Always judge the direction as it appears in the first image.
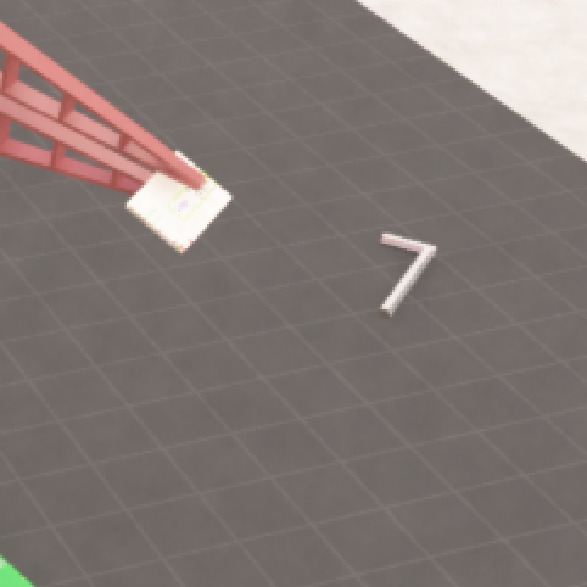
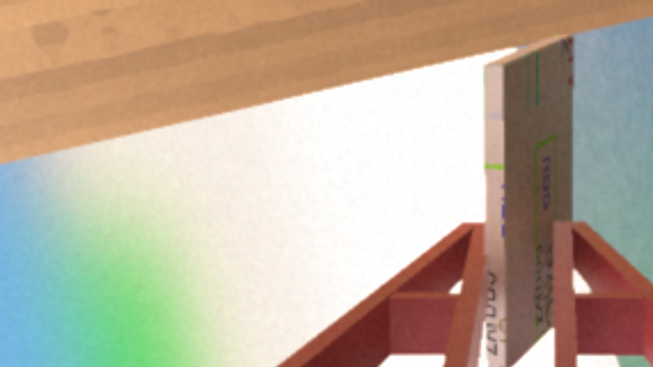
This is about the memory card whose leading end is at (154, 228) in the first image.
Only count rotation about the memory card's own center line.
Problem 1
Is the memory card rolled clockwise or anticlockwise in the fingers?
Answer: Clockwise
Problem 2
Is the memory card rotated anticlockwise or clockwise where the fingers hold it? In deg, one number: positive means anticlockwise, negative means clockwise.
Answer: -17
